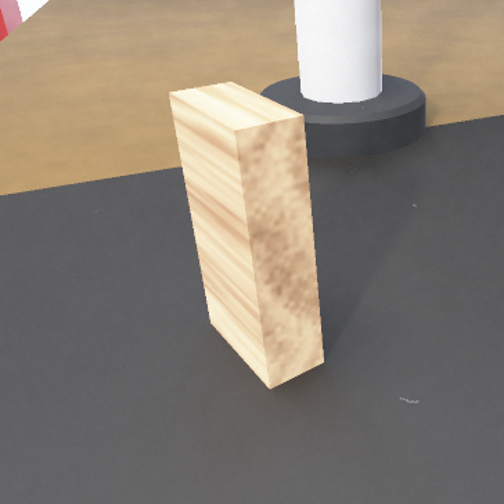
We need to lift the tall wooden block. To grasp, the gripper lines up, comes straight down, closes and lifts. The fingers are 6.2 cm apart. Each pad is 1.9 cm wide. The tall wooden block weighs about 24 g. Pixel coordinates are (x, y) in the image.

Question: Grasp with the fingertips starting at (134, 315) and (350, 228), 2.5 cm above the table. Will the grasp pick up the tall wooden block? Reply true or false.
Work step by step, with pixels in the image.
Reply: Way in: clear.
The fingers overlap it by 4.3 cm from their tips.
Width at the pads: 1.6 cm
Once gripped, the pads press on it head-on.
Weight: about 24 g
Center of mass: (250, 234), 0.1 cm horizontally from the middle of where it's gripped
The pads can hold that.
Answer: true
